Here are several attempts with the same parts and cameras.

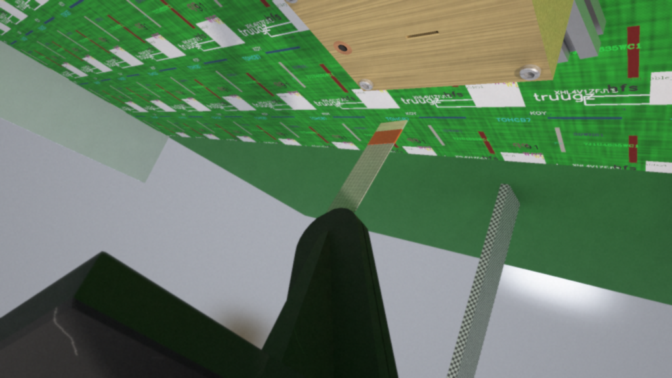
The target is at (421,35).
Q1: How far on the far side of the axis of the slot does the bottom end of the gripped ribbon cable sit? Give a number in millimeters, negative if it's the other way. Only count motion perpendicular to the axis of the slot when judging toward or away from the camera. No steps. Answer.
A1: 7
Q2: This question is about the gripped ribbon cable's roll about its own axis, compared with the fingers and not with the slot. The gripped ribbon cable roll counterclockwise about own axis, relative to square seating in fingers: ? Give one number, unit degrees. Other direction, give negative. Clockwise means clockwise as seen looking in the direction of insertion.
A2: -2
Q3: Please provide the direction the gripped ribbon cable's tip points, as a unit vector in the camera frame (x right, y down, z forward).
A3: [0.48, -0.77, 0.42]

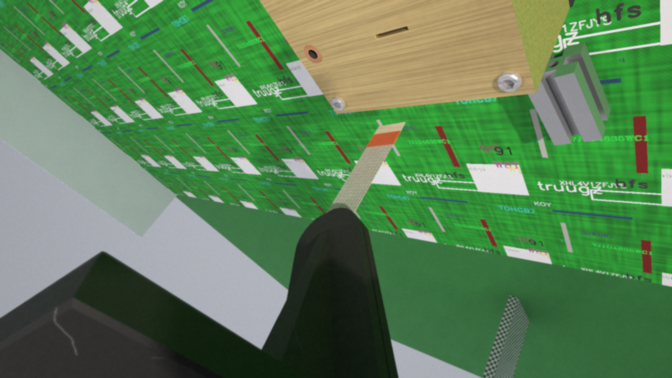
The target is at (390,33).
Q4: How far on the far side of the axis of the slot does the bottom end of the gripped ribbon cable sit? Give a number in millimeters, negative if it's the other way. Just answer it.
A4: 20
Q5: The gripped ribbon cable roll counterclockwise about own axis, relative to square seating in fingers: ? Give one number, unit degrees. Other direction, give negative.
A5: -1
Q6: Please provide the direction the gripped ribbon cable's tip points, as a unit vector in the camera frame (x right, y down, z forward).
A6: [0.47, -0.76, 0.46]

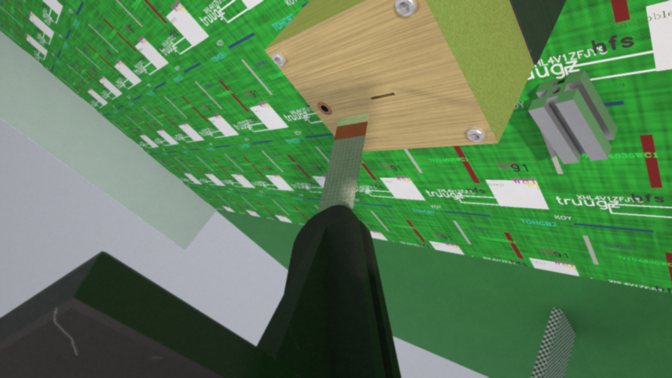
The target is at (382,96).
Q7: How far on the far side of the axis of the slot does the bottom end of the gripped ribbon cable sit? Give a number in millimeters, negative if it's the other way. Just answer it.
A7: -5
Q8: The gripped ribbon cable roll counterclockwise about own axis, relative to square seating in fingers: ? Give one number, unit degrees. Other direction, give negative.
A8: -15
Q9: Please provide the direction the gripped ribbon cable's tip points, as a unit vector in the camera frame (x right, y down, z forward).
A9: [0.17, -0.82, 0.55]

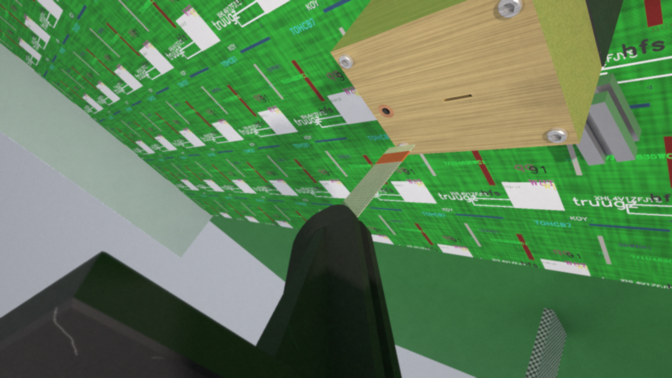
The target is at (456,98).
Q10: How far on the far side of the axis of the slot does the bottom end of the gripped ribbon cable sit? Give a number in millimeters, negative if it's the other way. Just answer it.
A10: 1
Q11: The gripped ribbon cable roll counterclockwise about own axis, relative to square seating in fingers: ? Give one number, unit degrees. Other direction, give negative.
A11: 0
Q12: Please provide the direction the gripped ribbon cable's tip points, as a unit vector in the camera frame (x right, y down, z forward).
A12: [0.55, -0.61, 0.57]
